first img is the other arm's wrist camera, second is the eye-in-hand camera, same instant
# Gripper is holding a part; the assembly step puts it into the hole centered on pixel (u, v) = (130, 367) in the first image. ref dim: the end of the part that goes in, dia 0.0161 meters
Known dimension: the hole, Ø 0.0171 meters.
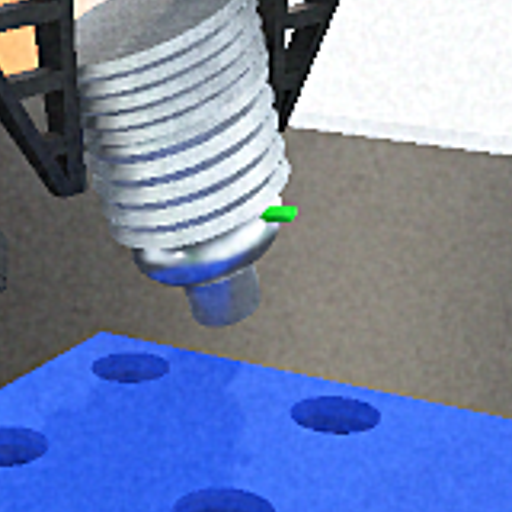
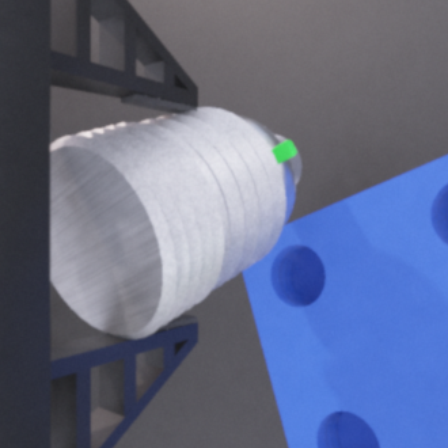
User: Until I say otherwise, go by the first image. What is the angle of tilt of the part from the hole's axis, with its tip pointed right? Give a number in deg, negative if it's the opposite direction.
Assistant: +17
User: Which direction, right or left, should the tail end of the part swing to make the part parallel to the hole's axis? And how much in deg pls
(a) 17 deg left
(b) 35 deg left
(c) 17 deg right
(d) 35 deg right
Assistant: c
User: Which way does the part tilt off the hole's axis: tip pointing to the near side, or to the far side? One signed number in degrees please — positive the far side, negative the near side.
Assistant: +13
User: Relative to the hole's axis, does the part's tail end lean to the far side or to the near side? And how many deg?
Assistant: 13 deg to the near side
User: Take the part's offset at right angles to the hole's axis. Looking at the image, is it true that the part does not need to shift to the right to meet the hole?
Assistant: Yes
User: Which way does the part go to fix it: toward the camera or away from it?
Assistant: Toward the camera, 23 mm.
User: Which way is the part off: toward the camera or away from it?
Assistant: Away from the camera, 23 mm.
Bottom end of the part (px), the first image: (227, 306)
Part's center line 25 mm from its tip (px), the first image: (199, 209)
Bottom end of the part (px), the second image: (276, 163)
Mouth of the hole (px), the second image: (297, 275)
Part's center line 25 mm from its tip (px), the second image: (222, 186)
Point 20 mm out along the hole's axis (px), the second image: (255, 276)
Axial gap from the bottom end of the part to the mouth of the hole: 5 mm
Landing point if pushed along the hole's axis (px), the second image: (287, 166)
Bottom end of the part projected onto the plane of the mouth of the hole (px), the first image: (225, 329)
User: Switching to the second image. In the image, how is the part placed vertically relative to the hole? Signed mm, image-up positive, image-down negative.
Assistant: +30 mm
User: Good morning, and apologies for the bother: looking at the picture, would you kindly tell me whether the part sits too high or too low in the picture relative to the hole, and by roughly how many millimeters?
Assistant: Too high, by 30 mm
